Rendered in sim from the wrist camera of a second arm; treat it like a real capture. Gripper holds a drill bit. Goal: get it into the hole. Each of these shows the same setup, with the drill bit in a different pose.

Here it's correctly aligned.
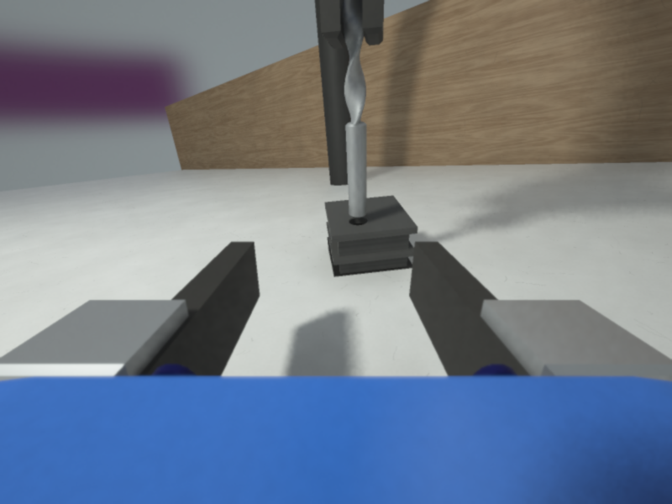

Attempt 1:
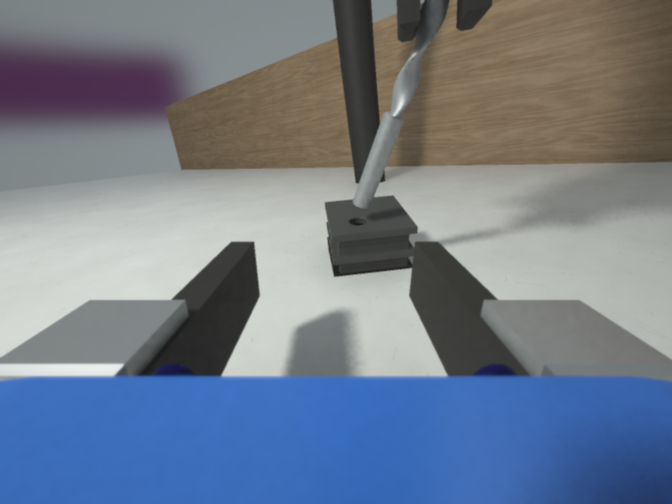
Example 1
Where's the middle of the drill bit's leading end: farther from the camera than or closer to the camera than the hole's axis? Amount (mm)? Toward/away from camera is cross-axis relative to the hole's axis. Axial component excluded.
0 mm
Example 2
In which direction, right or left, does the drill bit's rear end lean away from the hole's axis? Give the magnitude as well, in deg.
right, 19.8°
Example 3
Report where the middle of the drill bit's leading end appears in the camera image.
(360, 205)
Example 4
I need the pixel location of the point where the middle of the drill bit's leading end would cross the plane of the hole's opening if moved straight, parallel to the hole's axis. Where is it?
(360, 221)
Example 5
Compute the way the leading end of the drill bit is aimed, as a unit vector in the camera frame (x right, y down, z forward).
[-0.28, 0.77, 0.58]
